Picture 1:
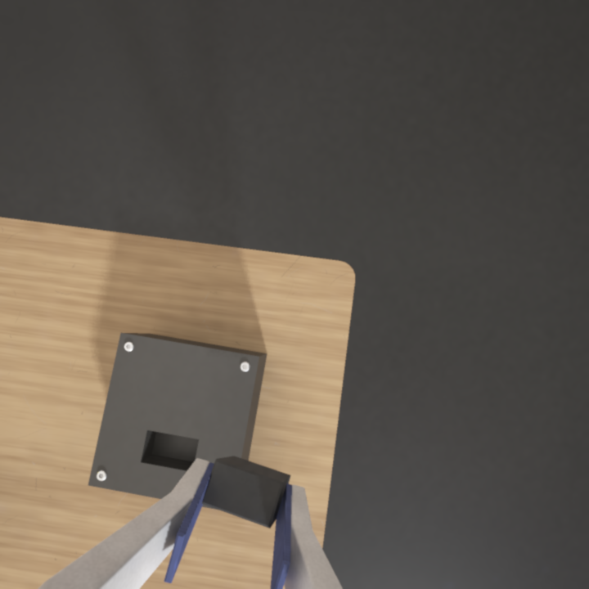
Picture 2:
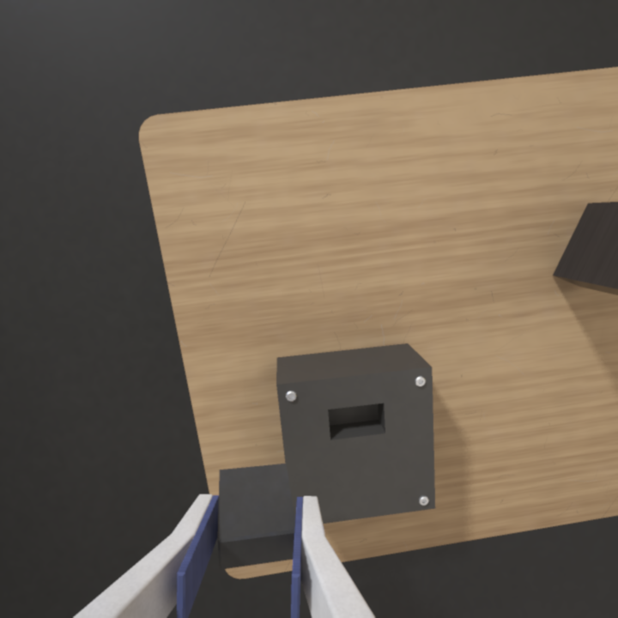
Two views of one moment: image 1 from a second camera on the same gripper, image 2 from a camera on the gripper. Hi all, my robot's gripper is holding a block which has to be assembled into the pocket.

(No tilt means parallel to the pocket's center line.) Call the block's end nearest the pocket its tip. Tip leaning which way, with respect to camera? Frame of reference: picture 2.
Toward the camera.

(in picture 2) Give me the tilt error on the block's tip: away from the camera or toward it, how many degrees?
Toward the camera, 14°

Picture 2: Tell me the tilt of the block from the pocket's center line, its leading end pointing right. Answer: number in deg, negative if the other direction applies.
-5

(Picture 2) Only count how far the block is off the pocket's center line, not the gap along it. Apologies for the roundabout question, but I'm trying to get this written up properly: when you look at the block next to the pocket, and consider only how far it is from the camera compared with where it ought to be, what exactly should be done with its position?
Move it closer to the camera

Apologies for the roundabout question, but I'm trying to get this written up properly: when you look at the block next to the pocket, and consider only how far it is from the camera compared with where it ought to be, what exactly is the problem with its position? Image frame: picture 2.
It's too far from the camera

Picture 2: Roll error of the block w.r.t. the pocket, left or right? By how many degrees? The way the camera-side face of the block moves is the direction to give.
Right, 7°

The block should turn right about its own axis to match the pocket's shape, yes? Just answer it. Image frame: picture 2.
No
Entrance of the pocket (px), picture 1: (169, 450)
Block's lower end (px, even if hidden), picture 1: (256, 483)
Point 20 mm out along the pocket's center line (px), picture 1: (152, 465)
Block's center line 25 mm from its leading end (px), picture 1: (243, 492)
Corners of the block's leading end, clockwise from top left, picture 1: (235, 458), (288, 476), (279, 510), (224, 491)
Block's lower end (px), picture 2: (253, 478)
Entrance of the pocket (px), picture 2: (357, 421)
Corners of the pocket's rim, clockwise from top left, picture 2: (327, 409), (383, 403), (385, 433), (330, 440)
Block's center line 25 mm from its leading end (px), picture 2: (257, 544)
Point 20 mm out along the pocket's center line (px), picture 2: (366, 447)
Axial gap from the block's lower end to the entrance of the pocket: 26.7 mm
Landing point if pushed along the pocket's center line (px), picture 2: (257, 439)
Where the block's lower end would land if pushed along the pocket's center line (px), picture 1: (264, 461)
